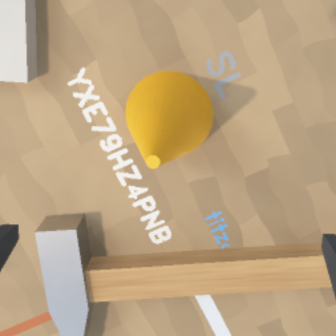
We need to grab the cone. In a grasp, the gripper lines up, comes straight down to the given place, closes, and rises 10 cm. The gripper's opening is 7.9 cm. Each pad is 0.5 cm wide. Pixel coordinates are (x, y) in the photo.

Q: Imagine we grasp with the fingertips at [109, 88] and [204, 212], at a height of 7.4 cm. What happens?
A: It's held firmly, and lifts cleanly.
